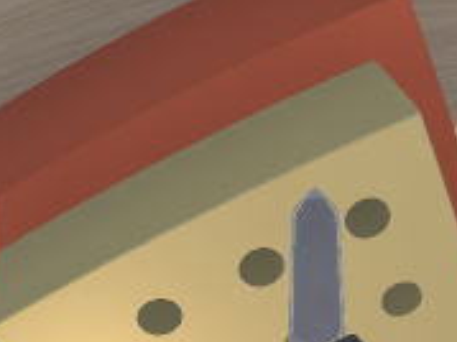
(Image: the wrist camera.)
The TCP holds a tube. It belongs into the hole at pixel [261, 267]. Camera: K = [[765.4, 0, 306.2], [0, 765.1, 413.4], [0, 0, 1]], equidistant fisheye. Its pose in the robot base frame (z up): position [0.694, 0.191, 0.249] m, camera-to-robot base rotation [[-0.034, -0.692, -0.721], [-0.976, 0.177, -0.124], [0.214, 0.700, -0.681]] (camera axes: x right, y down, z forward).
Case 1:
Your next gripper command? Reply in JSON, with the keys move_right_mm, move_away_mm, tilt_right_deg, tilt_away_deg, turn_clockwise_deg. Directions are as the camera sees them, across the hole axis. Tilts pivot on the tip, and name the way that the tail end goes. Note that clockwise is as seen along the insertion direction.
{"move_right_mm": -16.3, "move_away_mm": 17.3, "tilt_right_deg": 14, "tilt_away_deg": -2, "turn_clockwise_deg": 0}

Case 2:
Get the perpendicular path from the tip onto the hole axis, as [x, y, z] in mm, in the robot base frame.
[-20.8, 11.5, 0.0]

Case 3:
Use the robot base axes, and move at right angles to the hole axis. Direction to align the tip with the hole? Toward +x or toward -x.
-x

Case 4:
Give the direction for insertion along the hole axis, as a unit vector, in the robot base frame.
[0.00, 0.00, -1.00]

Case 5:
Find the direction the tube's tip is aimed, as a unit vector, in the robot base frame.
[0.10, -0.22, -0.97]
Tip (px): (315, 192)
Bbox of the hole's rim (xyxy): [238, 247, 284, 286]
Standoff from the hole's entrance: 6 mm
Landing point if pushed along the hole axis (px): (308, 179)
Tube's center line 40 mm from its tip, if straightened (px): (369, 309)
